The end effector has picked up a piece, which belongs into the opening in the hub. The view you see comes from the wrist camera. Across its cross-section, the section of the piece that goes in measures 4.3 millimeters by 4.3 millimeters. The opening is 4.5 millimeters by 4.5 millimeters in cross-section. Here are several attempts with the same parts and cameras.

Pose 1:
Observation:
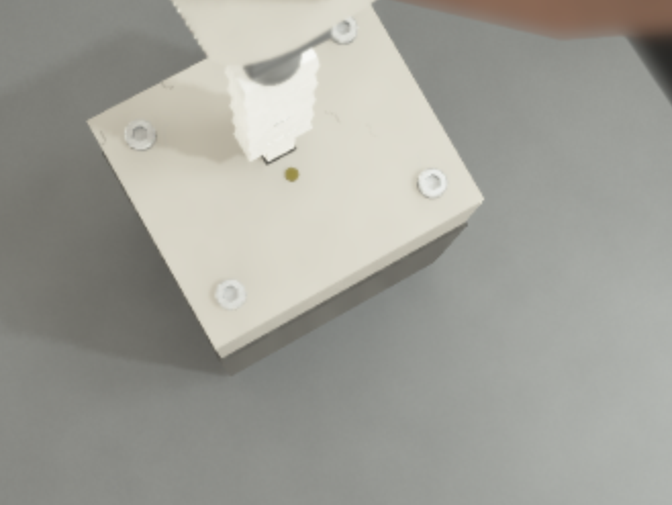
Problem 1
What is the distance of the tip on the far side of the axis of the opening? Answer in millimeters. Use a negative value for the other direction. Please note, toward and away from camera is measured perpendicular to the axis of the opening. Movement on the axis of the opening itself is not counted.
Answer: 0.0
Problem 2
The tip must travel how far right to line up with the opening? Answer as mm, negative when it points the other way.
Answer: 0.0
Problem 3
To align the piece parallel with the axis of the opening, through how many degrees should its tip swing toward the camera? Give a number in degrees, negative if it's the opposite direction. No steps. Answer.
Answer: 0
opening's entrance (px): x=273, y=142
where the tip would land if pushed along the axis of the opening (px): x=273, y=142
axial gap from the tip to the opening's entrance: 0.2 mm

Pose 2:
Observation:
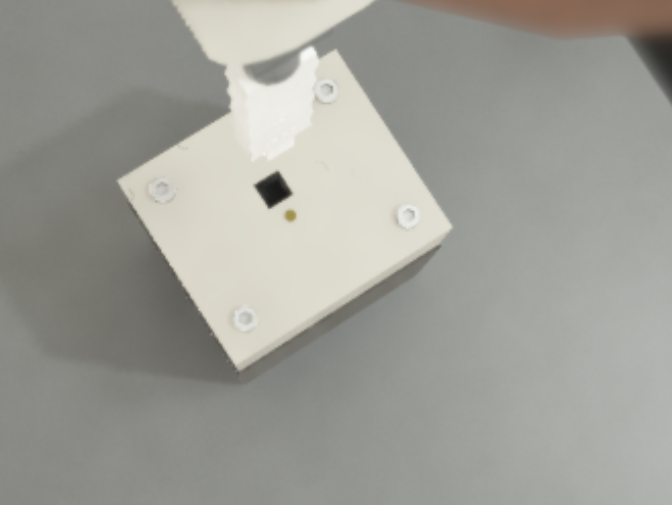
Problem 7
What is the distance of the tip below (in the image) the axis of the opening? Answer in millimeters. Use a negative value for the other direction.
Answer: 0.0
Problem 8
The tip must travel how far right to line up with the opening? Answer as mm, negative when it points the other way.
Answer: 0.0
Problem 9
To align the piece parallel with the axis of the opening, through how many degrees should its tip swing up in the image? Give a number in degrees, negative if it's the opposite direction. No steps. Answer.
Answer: 0
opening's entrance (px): x=273, y=189
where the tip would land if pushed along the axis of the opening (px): x=273, y=189
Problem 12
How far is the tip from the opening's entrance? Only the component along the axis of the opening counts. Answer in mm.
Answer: Hard to tell when looking along the axis: about 20 to 39 mm. A side view would help.

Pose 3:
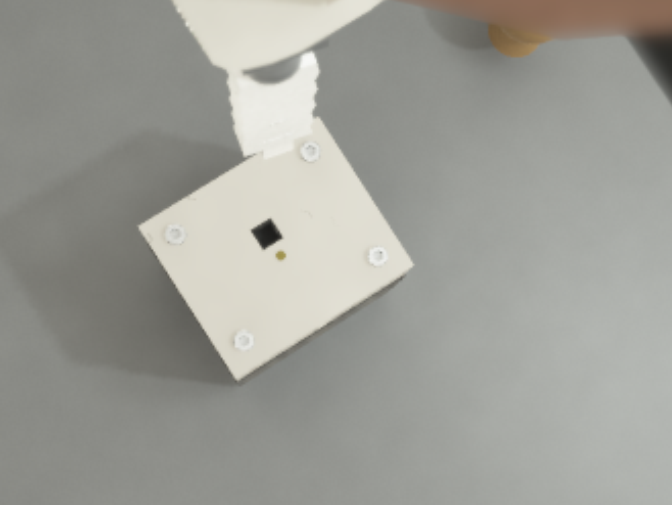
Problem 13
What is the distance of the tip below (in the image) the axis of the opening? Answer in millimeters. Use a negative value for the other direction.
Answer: -2.1
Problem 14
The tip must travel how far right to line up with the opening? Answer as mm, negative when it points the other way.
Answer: -0.4
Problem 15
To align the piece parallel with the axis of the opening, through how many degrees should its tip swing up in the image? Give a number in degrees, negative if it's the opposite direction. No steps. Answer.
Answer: 2
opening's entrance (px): x=266, y=233
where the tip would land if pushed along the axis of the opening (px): x=268, y=223
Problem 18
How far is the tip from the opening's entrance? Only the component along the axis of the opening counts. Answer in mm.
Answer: Hard to tell when looking along the axis: about 56 to 78 mm. A side view would help.

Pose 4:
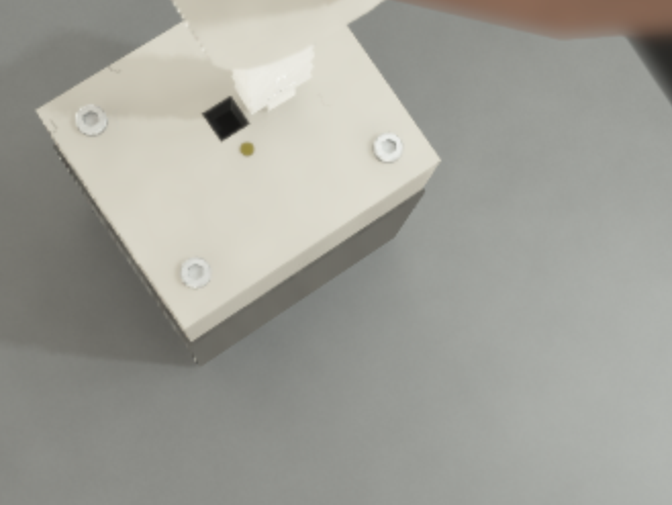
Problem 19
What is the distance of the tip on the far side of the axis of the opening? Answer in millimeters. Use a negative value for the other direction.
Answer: 4.2
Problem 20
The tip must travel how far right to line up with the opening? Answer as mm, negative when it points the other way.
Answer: -6.6
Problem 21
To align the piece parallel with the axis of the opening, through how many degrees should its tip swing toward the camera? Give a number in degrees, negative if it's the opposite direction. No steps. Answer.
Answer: 8
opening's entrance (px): x=226, y=118
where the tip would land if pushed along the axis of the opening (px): x=273, y=91
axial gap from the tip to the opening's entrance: 0.6 mm
